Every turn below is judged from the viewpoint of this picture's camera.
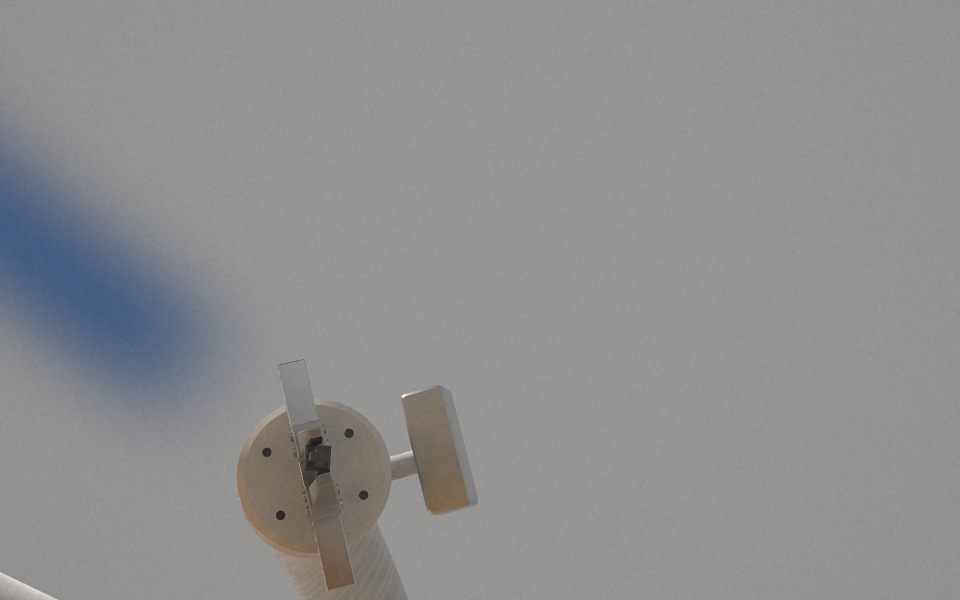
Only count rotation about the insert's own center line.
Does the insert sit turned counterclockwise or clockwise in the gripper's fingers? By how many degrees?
clockwise, 16°
